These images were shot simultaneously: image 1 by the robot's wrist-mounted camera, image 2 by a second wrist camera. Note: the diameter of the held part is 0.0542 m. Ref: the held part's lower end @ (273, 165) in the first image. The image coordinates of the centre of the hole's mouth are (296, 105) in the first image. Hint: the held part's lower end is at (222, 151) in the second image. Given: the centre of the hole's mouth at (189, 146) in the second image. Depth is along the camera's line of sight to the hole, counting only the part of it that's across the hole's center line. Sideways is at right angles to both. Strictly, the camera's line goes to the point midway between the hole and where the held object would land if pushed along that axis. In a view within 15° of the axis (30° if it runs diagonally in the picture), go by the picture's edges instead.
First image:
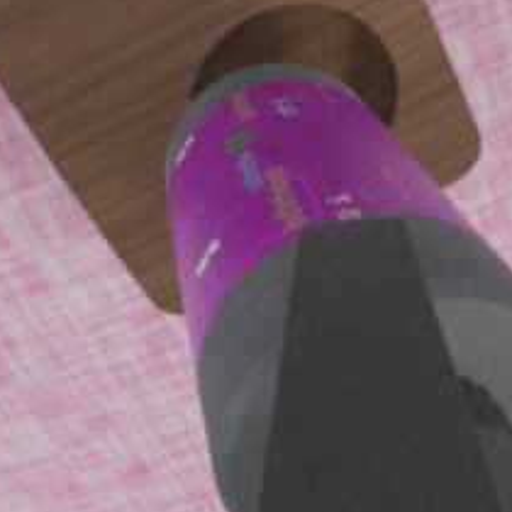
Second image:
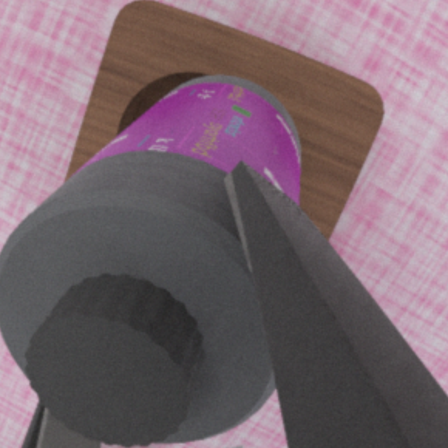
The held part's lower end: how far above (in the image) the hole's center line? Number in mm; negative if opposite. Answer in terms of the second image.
1
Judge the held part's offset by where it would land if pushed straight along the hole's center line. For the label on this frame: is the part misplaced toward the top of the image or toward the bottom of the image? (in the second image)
Top
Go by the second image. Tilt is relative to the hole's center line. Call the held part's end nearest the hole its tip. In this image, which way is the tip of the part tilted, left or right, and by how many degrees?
Right, 4 degrees
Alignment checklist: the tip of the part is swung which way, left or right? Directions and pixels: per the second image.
right
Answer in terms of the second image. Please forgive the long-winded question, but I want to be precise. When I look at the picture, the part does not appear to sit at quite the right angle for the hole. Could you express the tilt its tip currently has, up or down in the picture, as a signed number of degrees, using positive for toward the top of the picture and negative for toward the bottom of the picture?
+6°
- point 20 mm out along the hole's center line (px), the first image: (314, 140)
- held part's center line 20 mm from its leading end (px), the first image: (288, 197)
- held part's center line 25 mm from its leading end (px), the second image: (210, 175)
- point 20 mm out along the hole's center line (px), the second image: (182, 157)
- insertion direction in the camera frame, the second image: [0.18, -0.34, 0.92]
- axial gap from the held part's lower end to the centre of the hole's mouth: 13 mm
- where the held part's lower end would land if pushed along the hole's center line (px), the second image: (224, 144)
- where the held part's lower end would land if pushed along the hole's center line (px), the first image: (264, 142)
